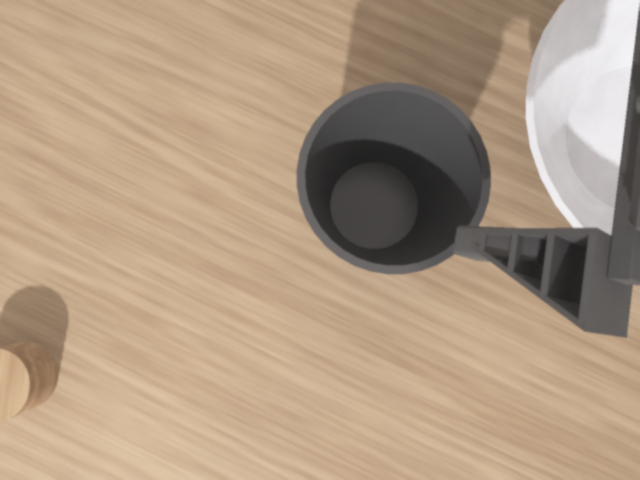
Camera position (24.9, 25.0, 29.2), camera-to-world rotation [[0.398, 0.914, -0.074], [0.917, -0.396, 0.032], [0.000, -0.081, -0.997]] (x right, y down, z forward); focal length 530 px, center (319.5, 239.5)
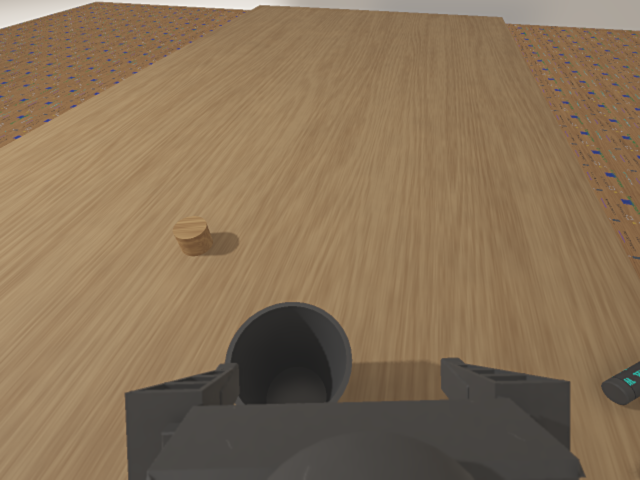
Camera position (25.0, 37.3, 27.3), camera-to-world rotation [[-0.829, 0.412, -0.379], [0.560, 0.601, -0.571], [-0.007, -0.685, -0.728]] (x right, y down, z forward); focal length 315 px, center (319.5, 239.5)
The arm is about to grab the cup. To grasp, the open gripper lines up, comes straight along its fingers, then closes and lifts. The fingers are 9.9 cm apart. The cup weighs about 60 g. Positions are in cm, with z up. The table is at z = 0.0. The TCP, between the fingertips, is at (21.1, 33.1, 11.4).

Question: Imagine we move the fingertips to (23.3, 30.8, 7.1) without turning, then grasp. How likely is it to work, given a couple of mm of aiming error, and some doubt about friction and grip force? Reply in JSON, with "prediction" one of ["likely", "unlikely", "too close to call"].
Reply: {"prediction": "likely"}
